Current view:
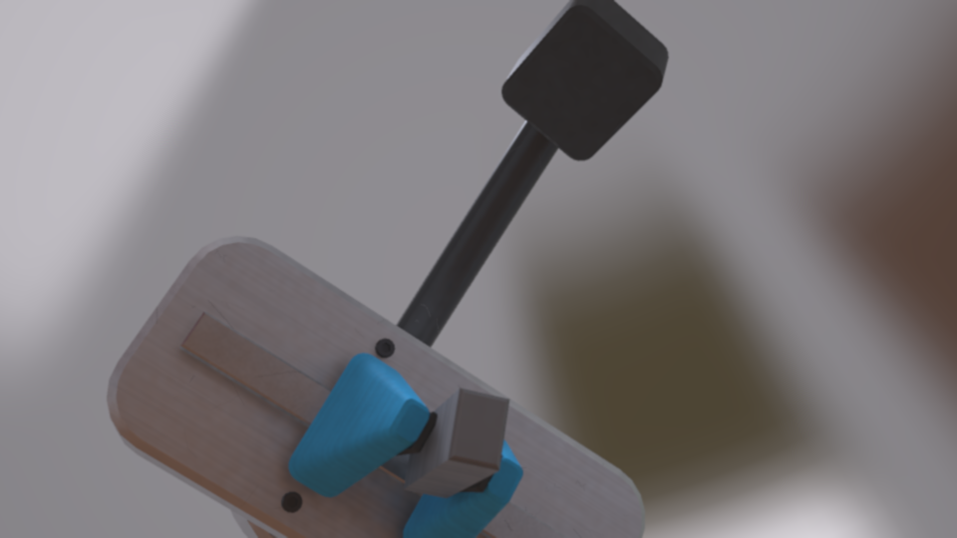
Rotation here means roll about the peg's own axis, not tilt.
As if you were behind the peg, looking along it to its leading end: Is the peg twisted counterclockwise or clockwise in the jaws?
Clockwise
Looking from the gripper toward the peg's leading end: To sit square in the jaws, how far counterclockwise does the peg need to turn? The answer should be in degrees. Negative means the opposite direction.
+18
